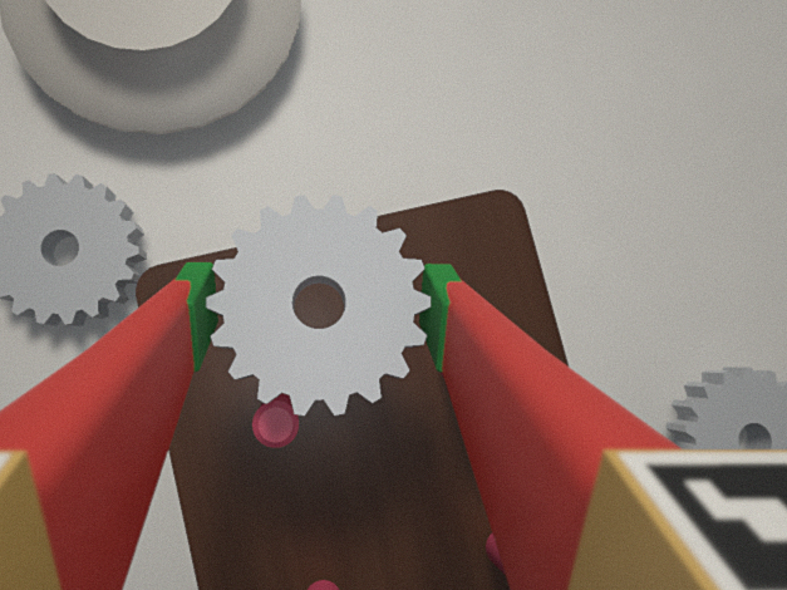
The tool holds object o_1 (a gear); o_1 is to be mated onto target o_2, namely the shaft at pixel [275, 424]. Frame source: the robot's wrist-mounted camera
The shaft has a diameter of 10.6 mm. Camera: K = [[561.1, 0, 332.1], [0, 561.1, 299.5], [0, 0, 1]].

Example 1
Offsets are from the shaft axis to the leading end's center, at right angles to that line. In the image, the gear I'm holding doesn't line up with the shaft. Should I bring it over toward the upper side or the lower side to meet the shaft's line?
lower

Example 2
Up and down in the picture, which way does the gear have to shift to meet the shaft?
Down

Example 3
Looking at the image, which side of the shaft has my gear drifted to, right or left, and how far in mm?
Right, 9.7 mm

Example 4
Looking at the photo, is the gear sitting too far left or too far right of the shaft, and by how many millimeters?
Too far right, 9.7 mm

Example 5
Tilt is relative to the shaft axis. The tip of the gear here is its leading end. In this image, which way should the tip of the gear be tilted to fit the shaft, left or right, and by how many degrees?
Left, 3 degrees

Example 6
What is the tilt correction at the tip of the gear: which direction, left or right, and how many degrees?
Left, 3°
